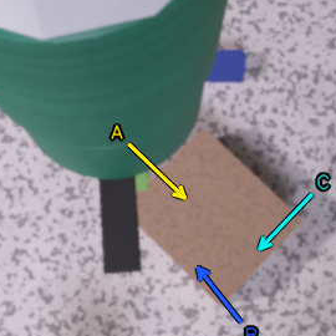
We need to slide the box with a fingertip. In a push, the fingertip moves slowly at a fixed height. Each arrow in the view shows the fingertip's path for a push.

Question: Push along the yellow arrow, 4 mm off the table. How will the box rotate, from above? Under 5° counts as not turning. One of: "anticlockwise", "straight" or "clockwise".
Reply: straight
